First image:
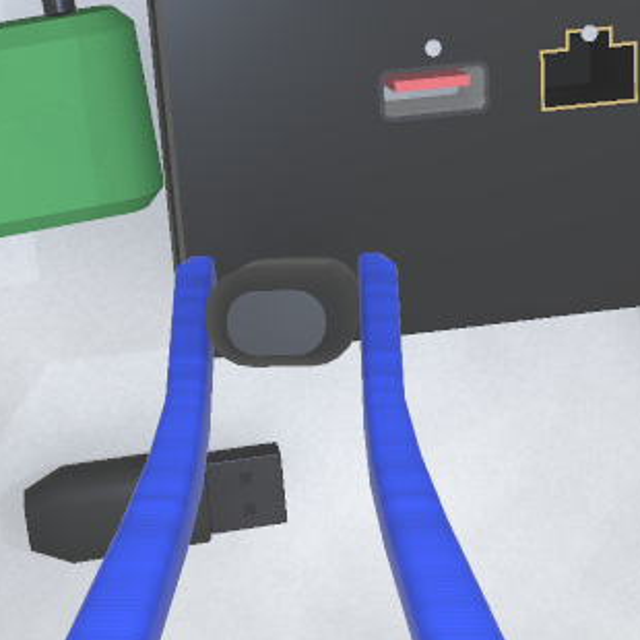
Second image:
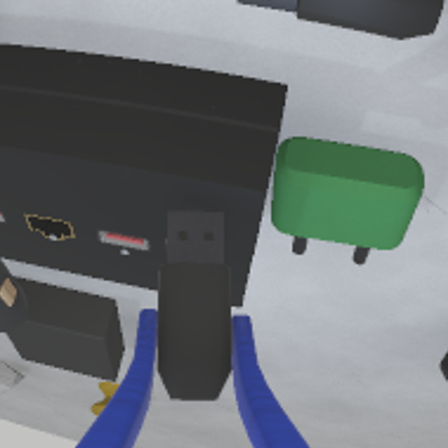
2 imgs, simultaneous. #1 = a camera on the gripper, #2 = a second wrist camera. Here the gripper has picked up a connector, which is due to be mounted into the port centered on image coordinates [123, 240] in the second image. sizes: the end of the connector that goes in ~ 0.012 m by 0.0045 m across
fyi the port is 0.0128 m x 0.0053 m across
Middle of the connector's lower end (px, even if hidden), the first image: (302, 291)
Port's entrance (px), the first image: (434, 91)
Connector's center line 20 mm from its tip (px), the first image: (291, 305)
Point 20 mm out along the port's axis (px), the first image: (481, 117)
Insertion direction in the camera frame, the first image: [-0.15, -0.24, 0.96]
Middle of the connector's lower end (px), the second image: (195, 213)
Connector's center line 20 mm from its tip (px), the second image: (194, 305)
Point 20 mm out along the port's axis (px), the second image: (101, 311)
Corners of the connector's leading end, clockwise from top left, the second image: (167, 209), (224, 211), (222, 218), (167, 216)
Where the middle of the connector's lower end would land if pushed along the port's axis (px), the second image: (198, 202)
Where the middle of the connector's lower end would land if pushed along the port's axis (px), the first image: (299, 285)

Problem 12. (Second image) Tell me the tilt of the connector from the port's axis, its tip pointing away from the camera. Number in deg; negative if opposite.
-12

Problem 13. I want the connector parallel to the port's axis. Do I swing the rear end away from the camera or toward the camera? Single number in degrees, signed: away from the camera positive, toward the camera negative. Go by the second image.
-12

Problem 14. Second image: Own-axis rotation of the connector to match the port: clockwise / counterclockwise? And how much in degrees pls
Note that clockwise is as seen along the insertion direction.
3° counterclockwise

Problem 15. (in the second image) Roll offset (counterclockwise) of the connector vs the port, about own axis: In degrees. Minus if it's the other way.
-3

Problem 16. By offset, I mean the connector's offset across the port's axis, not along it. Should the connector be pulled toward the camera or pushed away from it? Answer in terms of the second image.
pushed

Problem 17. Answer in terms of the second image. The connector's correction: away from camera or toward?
Away from the camera.

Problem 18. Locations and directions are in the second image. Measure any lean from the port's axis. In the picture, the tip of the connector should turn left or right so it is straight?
right

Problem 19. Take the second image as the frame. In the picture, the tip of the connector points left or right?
left
